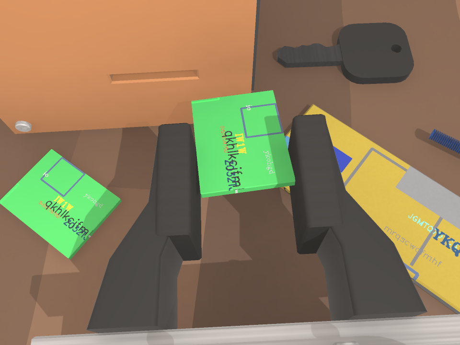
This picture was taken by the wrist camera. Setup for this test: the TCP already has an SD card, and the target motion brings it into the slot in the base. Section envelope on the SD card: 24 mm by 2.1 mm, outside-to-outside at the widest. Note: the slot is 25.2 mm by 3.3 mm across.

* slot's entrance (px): [153, 76]
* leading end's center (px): [232, 97]
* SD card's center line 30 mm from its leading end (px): [247, 183]
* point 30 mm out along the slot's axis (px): [152, 169]
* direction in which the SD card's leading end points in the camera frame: [-0.12, -0.83, 0.55]
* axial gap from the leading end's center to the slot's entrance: 6 mm
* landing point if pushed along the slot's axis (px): [230, 79]
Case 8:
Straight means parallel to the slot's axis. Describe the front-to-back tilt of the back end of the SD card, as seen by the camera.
Leaning toward the camera
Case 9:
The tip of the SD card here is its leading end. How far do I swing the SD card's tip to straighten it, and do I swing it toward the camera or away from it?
9.3°, toward the camera
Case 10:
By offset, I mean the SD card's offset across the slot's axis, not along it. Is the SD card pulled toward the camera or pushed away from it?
pushed
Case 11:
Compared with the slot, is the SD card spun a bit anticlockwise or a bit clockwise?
anticlockwise
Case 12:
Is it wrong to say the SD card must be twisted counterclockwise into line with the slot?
Yes
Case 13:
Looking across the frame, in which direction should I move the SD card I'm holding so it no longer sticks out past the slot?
To the left.
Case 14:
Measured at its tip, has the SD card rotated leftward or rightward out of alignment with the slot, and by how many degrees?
Leftward, 3.1°
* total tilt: 9.8°
